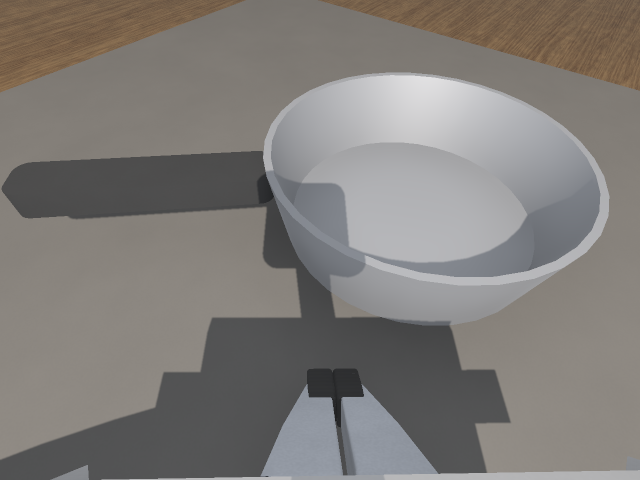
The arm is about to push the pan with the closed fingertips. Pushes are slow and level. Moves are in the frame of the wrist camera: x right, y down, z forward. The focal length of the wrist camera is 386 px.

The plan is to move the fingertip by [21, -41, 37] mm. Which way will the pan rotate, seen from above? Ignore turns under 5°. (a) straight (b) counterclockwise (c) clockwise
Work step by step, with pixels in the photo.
The push goes from [332, 381] to [374, 265].
In the photo, it goes mostly up.
The center of mass is at [401, 196]. Projected to the push's height, it's at [399, 205].
The push's line passes through the center of mass.
Pushing up, through the center of mass, slides it with almost no turn.
Answer: a

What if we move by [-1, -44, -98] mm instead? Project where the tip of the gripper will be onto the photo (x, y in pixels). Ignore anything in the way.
[352, 317]
